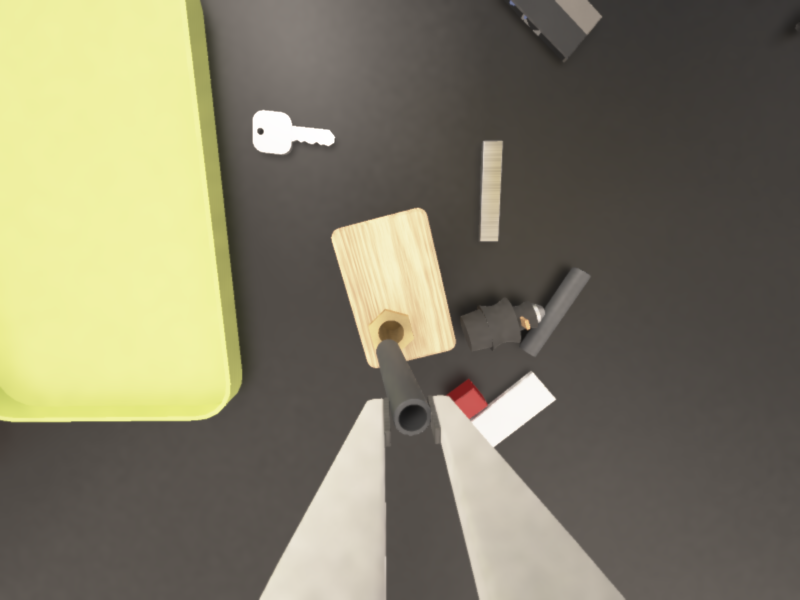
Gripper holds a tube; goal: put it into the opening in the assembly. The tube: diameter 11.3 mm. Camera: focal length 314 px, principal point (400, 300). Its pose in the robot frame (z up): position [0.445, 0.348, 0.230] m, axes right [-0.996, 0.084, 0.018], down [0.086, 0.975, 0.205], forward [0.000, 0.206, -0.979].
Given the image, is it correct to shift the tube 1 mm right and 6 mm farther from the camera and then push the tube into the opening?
No. That move goes the wrong way. Tilt the tube's back end 8° left and 2° farther from the camera, pivoting on its leading end. Move the tube 1 mm right and 6 mm closer to the camera. Then guide it straight in.

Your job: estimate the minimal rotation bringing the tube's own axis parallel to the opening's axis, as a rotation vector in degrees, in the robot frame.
[-1, 8, 0]

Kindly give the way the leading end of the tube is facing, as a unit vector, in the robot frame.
[0.15, 0.02, -0.99]

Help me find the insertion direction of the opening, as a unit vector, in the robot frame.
[0.00, 0.00, -1.00]

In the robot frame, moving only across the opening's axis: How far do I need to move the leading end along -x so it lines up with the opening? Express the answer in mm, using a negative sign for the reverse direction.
+2

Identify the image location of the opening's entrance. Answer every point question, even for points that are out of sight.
(391, 332)

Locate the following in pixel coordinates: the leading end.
(388, 351)

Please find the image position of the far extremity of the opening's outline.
(390, 345)

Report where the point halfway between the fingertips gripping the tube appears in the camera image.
(408, 402)

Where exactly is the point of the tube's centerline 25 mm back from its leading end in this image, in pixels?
(396, 372)

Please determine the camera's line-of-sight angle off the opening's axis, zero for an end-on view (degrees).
18

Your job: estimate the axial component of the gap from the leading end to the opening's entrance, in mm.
8

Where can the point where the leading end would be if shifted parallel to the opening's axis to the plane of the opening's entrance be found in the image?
(388, 345)

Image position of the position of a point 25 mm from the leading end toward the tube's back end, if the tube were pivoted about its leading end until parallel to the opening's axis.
(386, 374)
